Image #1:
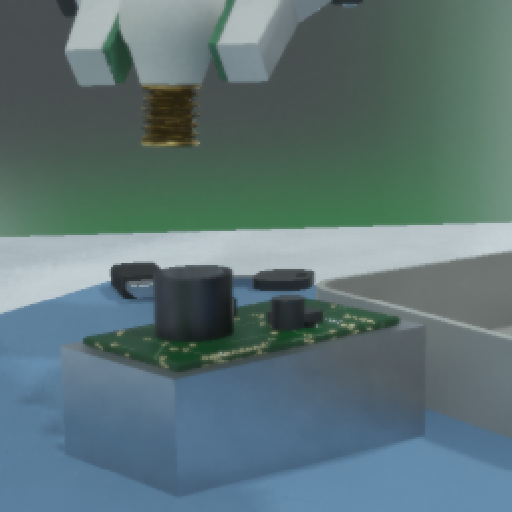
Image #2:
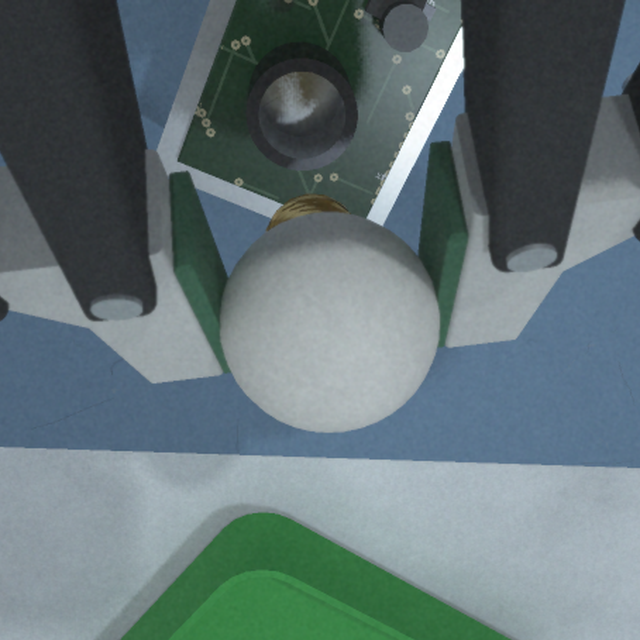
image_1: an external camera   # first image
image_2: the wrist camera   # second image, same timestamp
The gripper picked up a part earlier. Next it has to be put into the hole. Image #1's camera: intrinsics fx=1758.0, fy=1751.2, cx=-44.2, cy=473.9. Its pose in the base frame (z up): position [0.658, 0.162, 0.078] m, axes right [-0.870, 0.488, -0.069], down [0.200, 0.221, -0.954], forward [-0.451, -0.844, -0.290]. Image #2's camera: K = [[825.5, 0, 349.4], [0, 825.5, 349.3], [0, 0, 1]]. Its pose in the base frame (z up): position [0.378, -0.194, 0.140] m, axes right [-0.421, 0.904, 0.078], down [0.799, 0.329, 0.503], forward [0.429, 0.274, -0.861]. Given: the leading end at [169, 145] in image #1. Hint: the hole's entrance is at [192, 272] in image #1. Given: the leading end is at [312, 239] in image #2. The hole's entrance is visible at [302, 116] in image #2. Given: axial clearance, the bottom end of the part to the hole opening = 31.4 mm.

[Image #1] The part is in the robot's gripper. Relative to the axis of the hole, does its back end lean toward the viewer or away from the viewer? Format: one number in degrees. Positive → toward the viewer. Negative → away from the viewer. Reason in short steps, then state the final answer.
If it were straight, the part would be seen about 83° from end-on
It's seen about 86° from end-on
Its back end leans 86 - 83 = 3° away from the viewer, so its leading end points toward the viewer
Answer: -3

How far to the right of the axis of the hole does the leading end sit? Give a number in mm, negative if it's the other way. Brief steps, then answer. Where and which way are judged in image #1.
Leading end at [169, 145], hole at [192, 272]
Gap along the axis ≈ 31.4 mm
Pushed straight in, it lands at [174, 279]
Its miss has a component of 18.6 px to the left
Scale that way ≈ 4.26 px/mm
Offset = 18.6 / 4.26 = 4.4 mm
Answer: -4.4

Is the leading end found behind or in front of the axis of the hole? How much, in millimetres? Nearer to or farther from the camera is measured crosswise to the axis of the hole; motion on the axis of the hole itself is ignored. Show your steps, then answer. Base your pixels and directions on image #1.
Image #1: leading end at [169, 145], hole at [192, 272]
Image #2: leading end at [312, 239], hole at [302, 116]
Let g be the gap along the axis, d the offset away from image #1's camera, and s the offset to the right in image #1
s ≈ -4.4 mm
In image #1 it looks 29.2 mm out along the axis: 0.98 g + 0.19 d = 29.2
In image #2 it looks 17.1 mm out along the axis: 0.25 g - 0.88 d - 0.4 s = 17.1
Solving: g = 31.4 mm, d = -8.5 mm
Answer: 8.5 mm in front
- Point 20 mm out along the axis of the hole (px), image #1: [190, 188]
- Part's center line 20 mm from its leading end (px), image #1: [172, 56]
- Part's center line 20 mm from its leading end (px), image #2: [323, 291]
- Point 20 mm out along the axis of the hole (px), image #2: [306, 150]
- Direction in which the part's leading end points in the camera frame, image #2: [-0.11, -0.44, 0.89]
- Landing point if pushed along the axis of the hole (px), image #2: [305, 170]
